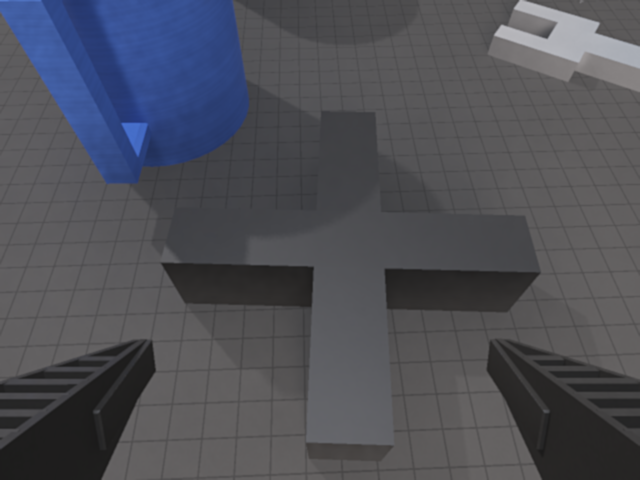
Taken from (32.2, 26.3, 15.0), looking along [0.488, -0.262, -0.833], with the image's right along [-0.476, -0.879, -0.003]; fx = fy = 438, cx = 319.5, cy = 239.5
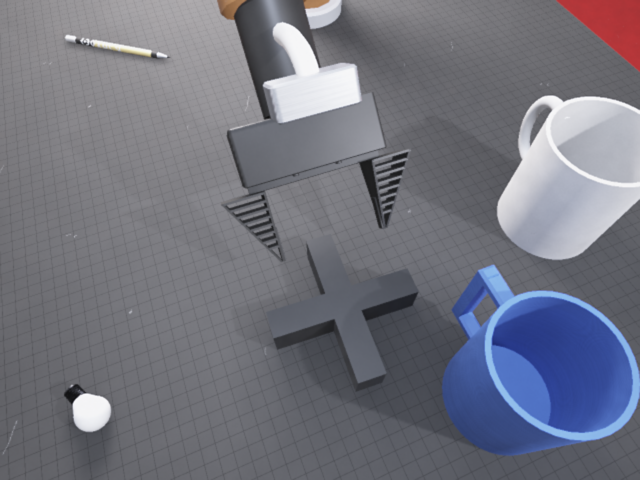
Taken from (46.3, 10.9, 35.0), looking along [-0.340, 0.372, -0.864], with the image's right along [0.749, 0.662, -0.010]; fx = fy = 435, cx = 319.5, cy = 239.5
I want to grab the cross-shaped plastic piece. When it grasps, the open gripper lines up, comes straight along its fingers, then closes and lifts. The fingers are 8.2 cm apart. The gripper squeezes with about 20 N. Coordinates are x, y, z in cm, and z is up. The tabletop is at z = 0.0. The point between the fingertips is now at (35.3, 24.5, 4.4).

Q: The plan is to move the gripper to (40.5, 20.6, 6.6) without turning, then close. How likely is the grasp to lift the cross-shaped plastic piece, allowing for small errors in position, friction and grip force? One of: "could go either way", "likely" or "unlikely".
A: unlikely
